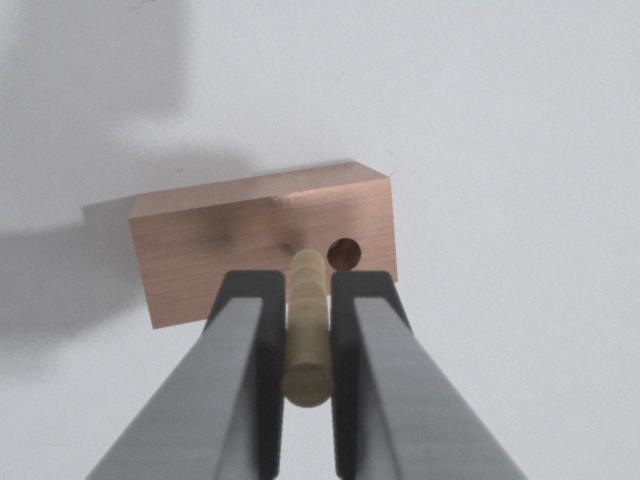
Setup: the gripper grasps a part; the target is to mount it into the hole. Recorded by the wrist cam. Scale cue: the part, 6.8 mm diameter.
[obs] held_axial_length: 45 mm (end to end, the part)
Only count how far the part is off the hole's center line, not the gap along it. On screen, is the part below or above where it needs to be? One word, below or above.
above
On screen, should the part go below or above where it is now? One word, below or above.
below
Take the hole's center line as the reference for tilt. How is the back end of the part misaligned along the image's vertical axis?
Tilted down
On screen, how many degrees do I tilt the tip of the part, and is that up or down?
2°, down
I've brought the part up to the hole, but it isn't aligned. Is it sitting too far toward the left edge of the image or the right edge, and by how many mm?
The left edge, 10.2 mm
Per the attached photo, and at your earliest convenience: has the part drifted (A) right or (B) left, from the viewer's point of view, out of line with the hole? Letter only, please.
B
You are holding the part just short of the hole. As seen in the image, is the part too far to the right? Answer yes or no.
No
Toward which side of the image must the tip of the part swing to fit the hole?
Left
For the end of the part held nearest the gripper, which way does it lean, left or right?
left
